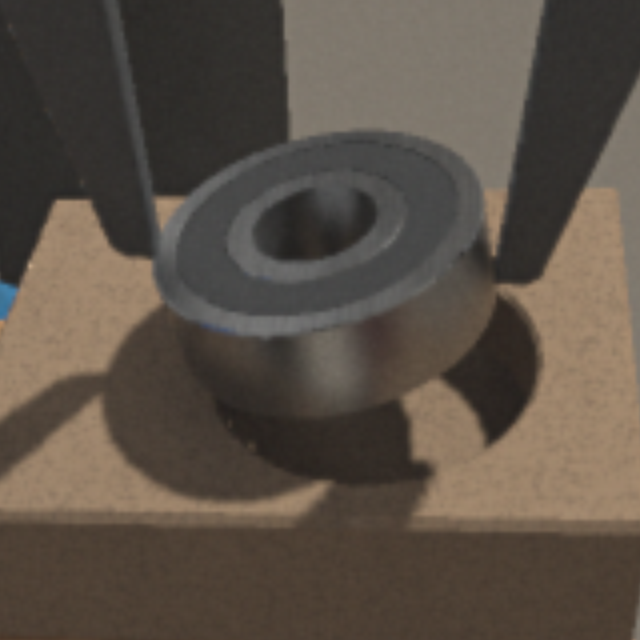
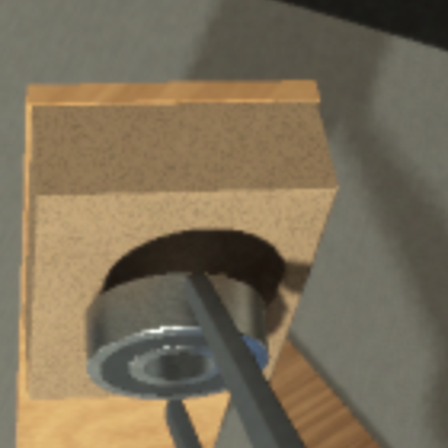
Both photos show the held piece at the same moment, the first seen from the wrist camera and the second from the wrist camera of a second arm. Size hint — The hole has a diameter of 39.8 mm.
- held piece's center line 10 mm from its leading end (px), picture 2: x=177, y=356
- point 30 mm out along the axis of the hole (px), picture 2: x=212, y=405
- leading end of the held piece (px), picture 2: x=174, y=315
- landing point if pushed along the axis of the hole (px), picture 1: x=339, y=334

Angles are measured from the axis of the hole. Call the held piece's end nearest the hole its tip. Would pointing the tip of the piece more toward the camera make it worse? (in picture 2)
Yes

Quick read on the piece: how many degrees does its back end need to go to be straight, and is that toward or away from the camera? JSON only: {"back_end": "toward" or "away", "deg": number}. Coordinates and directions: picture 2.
{"back_end": "toward", "deg": 6}
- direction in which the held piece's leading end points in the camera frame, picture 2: [0.01, -0.85, 0.53]
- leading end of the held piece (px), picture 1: x=336, y=305
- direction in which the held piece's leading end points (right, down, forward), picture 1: [0.21, 0.68, 0.71]
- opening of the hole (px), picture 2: x=195, y=284
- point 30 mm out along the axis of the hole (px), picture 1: x=355, y=147
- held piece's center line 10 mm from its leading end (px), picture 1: x=318, y=239

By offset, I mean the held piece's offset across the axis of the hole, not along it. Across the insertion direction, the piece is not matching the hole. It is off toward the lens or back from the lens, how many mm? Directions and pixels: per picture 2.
Back from the lens, 4 mm.

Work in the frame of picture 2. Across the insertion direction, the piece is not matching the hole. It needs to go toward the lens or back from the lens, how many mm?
Toward the lens, 4 mm.
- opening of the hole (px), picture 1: x=374, y=358

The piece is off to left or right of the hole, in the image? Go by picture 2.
Left

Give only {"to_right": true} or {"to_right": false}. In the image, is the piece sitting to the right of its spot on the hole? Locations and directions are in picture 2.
{"to_right": false}
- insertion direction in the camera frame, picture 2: [-0.03, -0.78, 0.63]
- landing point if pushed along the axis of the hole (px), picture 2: x=172, y=297
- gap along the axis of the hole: 5 mm

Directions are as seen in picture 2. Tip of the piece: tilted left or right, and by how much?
Right by 3°

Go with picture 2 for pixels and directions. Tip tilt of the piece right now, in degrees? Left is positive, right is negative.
-3°

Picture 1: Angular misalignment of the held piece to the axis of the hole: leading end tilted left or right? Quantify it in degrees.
7° right

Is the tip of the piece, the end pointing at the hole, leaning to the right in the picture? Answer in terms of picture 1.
Yes

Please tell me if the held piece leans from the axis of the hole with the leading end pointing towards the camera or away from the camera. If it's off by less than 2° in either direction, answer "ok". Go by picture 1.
towards

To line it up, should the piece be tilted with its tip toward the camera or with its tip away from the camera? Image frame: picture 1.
Tilt it 3° with its tip away from the camera.
